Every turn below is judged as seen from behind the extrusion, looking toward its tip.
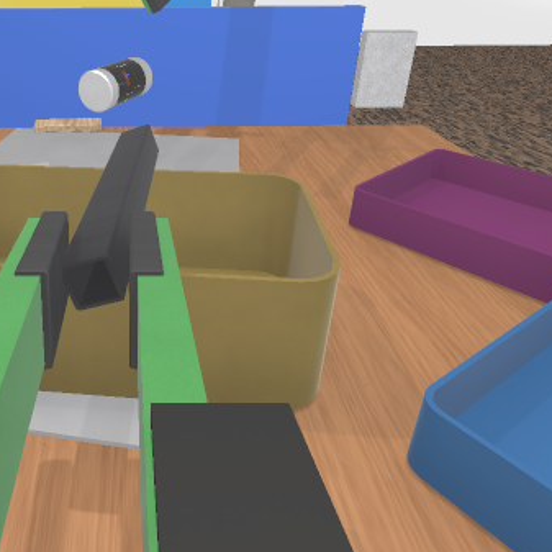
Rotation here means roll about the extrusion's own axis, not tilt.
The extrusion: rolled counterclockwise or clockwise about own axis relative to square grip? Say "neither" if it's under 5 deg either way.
counterclockwise
